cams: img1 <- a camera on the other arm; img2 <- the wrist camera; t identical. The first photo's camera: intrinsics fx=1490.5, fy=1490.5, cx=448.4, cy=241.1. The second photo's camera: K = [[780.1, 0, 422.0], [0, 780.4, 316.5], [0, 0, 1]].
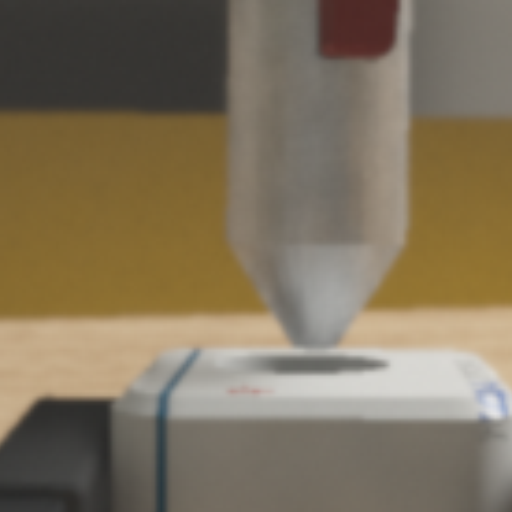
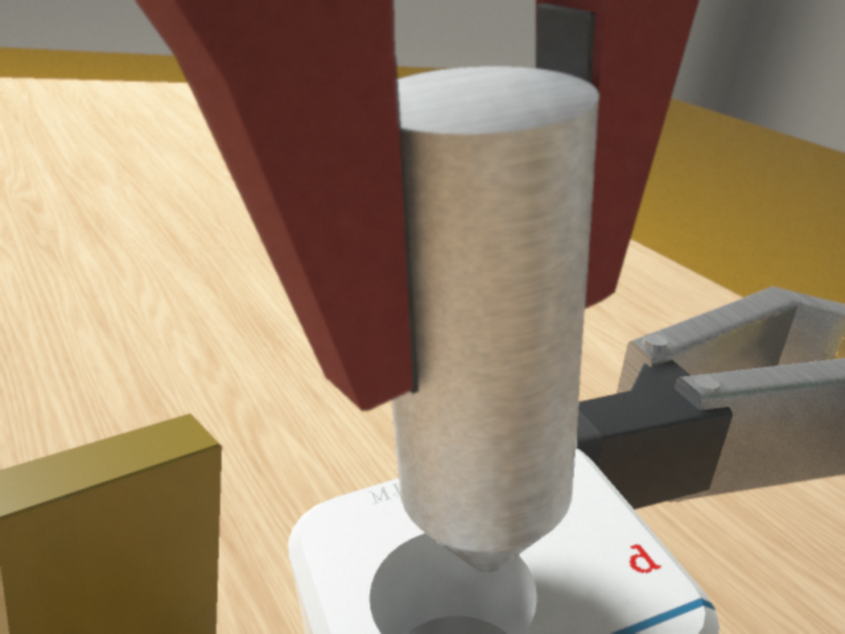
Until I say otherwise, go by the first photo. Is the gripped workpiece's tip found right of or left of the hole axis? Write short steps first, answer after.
Leading end at [314, 347], hole at [302, 363]
Gap along the axis ≈ 2.4 mm
Pushed straight in, it lands at [314, 369]
Its miss has a component of 11.7 px right
Scale that way ≈ 9.04 px/mm
Offset = 11.7 / 9.04 = 1.3 mm
So: right
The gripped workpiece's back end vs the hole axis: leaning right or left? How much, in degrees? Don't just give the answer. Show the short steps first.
Leading end at [314, 347]
20 mm back along its center line: [317, 164]
If it were straight, that would be at [317, 164]
The difference has a component of 0.0 px left
At about 9.22 px/mm, that's 0.0 / 9.22 = 0.0 mm
Its back end leans asin(0.0 / 20) = 0° that way
So: 0 degrees
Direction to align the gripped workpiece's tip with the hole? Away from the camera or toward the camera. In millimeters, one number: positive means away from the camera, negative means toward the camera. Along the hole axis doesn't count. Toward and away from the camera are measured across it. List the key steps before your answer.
The first photo: leading end at [314, 347], hole at [302, 363]
The second photo: leading end at [486, 556], hole at [452, 591]
Let g be the gap along the axis, d the offset away from the first photo's camera, and s the offset to the right in the first photo
s ≈ 1.3 mm
In the first photo it looks 1.7 mm out along the axis: 0.99 g + 0.12 d = 1.7
In the second photo it looks 4.3 mm across the axis (right is positive): -0.93 d - 0.36 s = 4.3
Solving: g = 2.3 mm, d = -5.1 mm
So: 5.1
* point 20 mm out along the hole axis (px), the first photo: [305, 185]
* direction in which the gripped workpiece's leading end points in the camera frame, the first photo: [-0.02, 1.00, 0.04]
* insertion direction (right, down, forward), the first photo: [-0.02, 1.00, 0.04]
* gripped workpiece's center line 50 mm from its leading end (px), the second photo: [480, 156]
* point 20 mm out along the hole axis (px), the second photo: [446, 464]
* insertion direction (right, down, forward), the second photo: [0.05, 0.85, 0.52]
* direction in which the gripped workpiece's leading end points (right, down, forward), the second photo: [0.05, 0.85, 0.52]
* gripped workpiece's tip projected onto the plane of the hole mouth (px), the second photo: [486, 569]
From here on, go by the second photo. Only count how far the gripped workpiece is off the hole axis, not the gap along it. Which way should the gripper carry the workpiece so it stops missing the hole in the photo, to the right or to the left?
It should carry it to the left.
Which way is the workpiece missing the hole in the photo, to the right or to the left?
It's missing it to the right.
